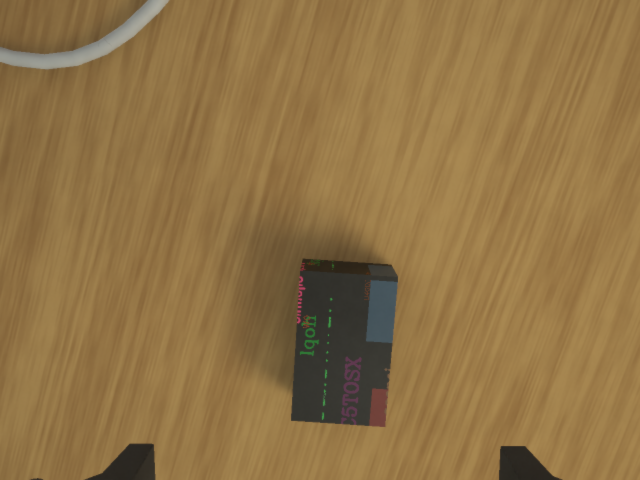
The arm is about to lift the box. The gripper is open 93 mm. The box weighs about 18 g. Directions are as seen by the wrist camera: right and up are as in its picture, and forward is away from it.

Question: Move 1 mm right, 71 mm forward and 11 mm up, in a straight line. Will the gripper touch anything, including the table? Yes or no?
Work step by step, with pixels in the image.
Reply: Path of the gripper's tip: [326, 469] to [326, 372]
Height above the table: 121 mm to 49 mm
Nothing is in the way.
Answer: No
